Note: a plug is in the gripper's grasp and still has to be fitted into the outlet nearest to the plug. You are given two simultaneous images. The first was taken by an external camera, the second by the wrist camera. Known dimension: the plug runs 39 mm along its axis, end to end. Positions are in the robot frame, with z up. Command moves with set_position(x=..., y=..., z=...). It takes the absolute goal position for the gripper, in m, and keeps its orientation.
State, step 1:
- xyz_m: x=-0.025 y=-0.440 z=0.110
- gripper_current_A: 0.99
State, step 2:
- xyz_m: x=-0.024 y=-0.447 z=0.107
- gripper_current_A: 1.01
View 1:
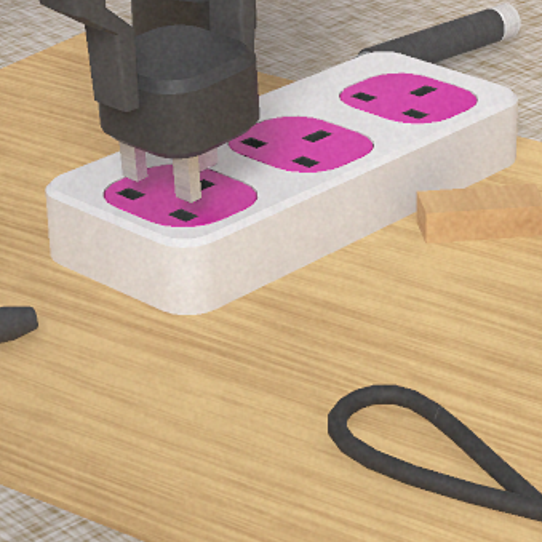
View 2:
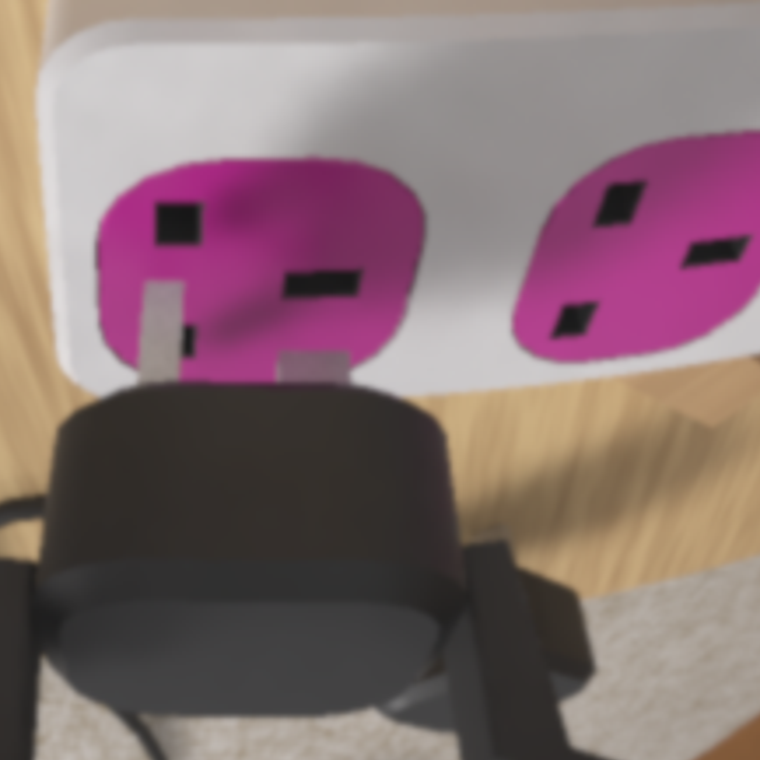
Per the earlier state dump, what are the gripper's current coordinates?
x=-0.024 y=-0.447 z=0.107
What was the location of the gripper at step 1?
x=-0.025 y=-0.440 z=0.110
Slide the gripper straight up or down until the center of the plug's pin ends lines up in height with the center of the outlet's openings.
set_position(x=-0.024, y=-0.447, z=0.100)
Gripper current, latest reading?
1.01 A
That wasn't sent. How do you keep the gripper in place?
set_position(x=-0.024, y=-0.447, z=0.107)
